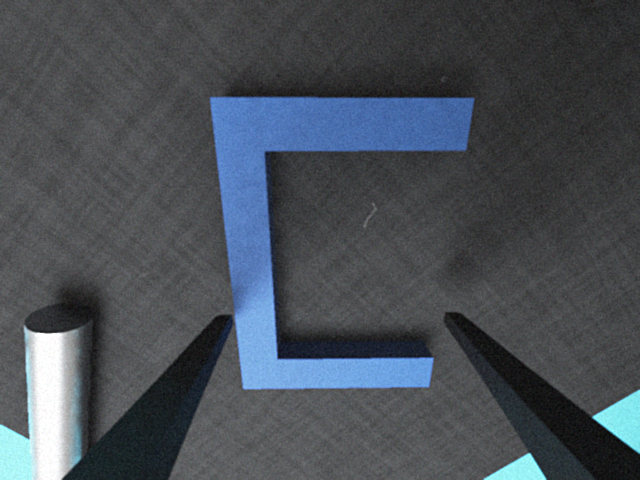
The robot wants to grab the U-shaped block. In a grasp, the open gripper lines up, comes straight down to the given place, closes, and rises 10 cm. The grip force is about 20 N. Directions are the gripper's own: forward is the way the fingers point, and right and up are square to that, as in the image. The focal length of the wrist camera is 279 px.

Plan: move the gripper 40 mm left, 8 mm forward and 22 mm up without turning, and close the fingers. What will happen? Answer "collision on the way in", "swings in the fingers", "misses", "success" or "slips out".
success
